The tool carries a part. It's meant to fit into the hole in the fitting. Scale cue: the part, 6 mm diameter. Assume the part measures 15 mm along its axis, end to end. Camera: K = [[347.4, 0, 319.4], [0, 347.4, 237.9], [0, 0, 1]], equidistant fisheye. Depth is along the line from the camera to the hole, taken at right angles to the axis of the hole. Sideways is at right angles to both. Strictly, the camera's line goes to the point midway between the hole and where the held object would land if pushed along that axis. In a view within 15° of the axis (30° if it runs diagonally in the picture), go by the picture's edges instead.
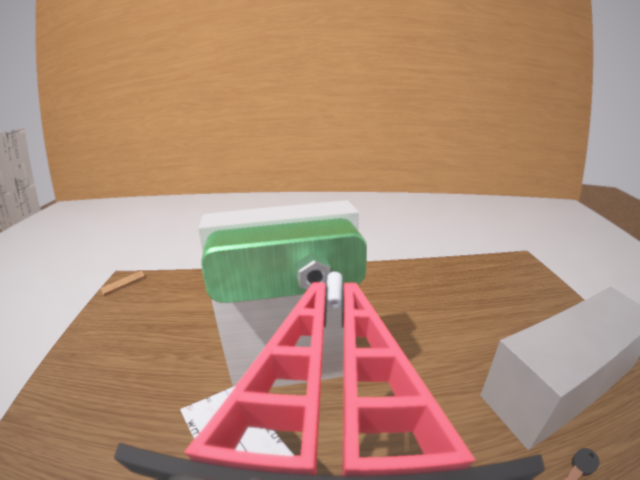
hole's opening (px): (315, 277)
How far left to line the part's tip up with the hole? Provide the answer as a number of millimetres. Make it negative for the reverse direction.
8.0
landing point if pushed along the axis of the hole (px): (328, 264)
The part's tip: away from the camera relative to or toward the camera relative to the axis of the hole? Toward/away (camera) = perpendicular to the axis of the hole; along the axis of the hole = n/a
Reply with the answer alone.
toward
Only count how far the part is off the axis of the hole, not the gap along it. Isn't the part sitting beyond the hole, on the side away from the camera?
No
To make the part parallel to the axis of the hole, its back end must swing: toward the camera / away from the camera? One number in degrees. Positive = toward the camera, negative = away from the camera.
7
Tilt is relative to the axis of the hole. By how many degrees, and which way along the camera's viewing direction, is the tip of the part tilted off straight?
7° toward the camera
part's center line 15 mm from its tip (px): (334, 302)
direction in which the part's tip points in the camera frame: [0.05, -0.57, 0.82]
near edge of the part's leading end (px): (332, 272)
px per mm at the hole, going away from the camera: 1.8
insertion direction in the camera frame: [-0.20, -0.39, 0.90]
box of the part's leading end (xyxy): [327, 272, 341, 282]
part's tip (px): (334, 277)
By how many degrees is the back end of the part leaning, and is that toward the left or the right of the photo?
17°, toward the left.
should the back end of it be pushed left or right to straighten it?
right
